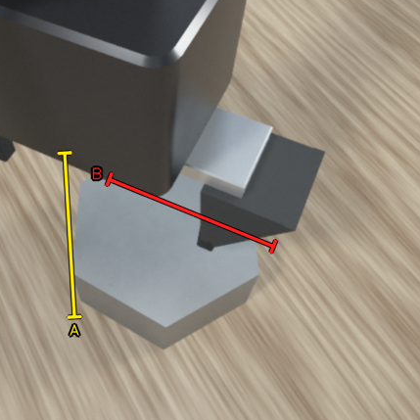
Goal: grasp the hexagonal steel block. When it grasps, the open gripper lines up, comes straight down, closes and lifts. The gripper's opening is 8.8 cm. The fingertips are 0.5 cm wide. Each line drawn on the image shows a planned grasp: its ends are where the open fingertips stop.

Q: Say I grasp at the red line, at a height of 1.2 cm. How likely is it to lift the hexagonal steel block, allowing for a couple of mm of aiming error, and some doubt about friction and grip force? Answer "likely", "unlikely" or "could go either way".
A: unlikely
